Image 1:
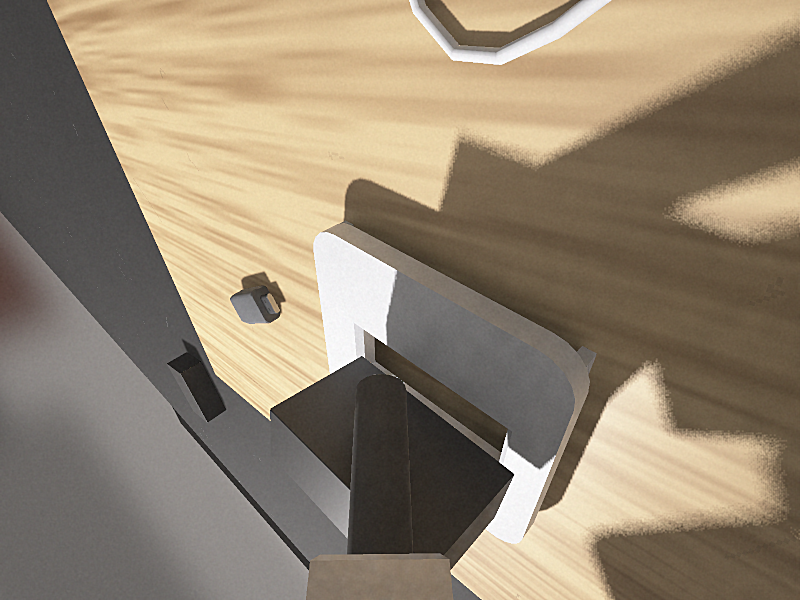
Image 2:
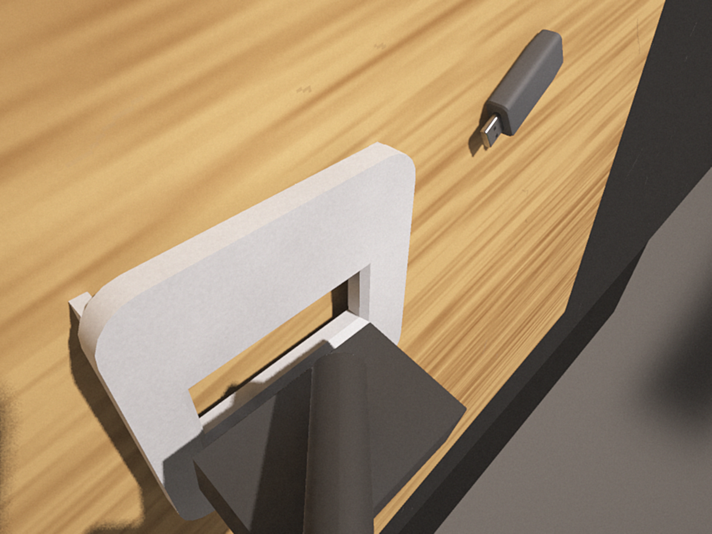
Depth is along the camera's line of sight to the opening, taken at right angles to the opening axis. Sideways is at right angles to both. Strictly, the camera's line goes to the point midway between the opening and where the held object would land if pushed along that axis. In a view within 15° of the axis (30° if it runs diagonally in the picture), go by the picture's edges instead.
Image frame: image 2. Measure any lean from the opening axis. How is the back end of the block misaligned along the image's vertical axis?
Tilted down

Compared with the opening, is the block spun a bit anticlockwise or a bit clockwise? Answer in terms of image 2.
clockwise

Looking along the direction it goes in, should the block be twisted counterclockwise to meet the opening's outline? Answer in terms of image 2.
Yes.

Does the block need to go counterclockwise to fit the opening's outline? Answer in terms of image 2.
Yes

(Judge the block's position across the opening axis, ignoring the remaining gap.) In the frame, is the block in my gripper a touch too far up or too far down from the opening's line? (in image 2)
down

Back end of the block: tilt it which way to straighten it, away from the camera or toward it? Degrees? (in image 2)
Toward the camera, 9°

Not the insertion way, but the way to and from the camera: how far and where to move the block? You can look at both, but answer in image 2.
1 mm farther from the camera
